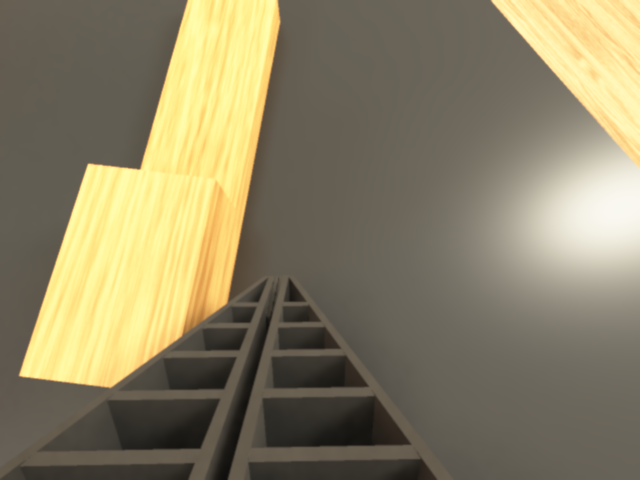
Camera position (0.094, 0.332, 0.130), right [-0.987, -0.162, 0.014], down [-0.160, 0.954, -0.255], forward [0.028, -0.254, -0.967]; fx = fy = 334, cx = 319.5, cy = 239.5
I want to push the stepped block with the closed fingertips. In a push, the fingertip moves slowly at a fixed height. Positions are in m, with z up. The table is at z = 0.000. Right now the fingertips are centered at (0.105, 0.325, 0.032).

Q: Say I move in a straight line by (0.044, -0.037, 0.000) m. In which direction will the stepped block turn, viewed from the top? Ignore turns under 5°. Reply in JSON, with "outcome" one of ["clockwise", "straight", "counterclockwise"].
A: {"outcome": "straight"}
